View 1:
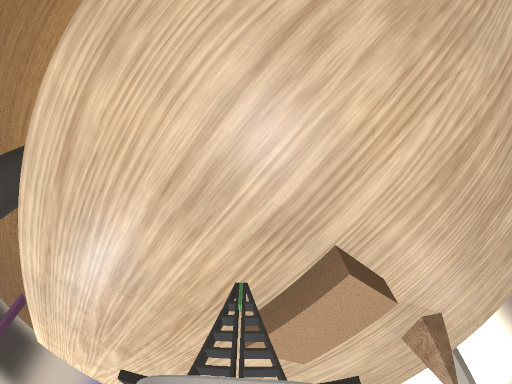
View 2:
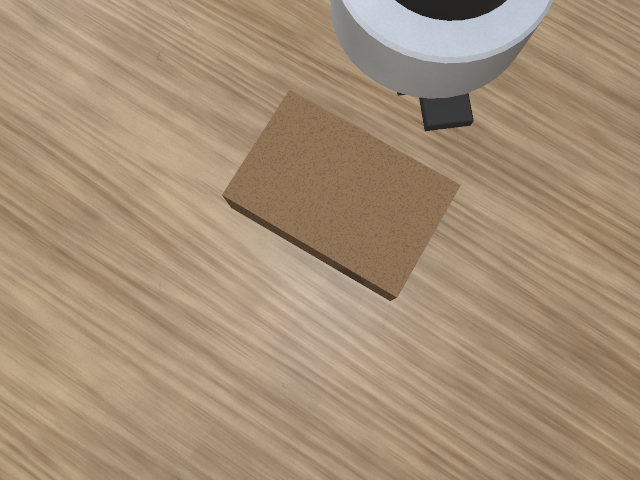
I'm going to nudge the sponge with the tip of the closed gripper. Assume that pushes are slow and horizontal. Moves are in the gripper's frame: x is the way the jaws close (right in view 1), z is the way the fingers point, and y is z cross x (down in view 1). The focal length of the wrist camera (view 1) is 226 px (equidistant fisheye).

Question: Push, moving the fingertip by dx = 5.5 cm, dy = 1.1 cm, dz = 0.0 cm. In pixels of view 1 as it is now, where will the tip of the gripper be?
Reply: (322, 292)

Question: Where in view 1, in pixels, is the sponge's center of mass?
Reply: (318, 317)

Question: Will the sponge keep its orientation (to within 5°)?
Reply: No.
